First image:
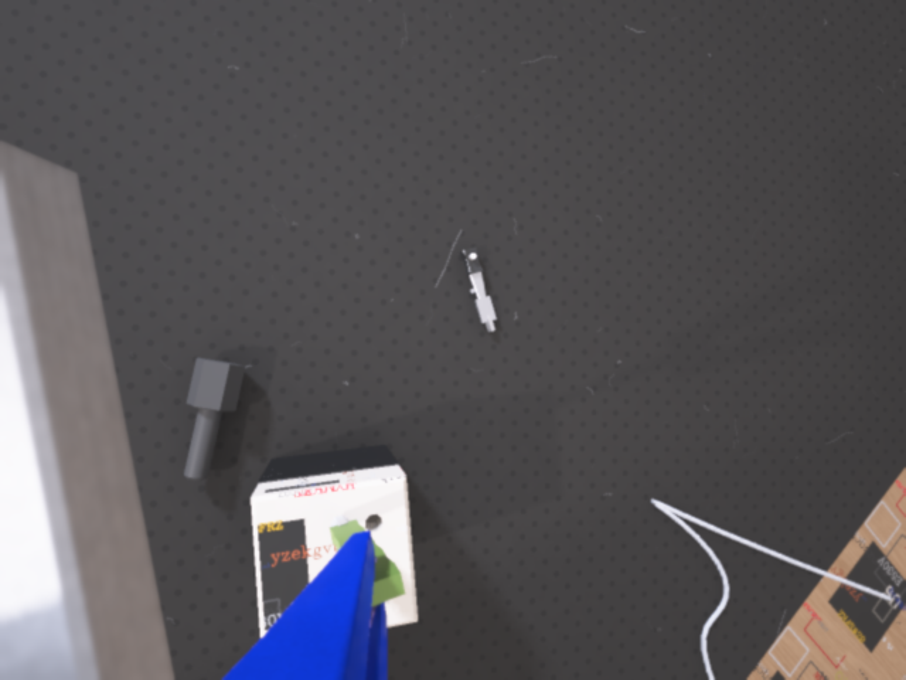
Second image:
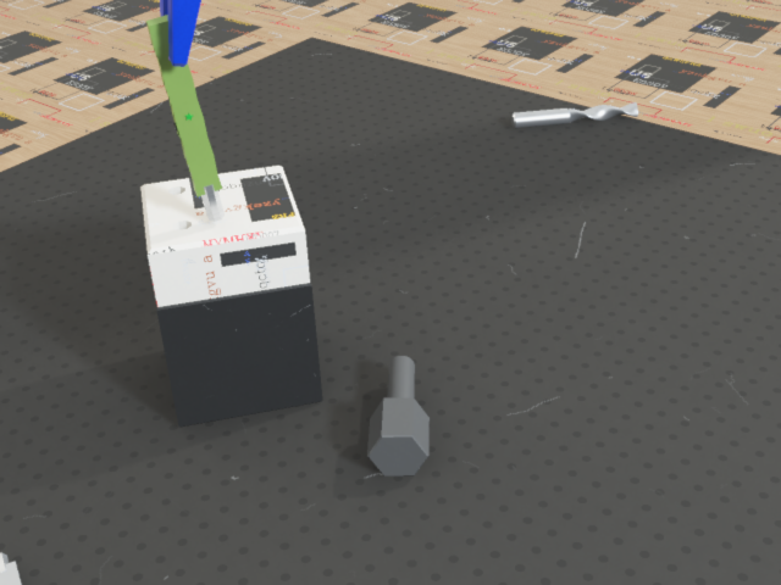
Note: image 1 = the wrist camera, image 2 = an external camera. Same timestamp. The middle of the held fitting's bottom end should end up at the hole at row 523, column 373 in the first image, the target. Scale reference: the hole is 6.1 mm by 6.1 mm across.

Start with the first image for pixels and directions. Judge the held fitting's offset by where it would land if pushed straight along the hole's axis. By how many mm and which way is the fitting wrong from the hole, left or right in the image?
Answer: 11.3 mm left
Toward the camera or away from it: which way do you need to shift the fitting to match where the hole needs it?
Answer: Away
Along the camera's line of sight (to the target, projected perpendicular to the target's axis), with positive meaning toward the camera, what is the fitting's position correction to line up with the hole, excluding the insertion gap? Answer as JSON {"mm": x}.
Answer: {"mm": -3.5}
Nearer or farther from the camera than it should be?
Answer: nearer
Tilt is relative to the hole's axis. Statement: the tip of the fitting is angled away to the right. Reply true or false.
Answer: false
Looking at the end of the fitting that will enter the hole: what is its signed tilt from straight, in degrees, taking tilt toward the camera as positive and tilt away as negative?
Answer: -4°
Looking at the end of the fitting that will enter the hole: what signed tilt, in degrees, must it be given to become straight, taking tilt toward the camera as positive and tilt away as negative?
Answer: 4°
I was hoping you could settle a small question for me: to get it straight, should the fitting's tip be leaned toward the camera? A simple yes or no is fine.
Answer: Yes
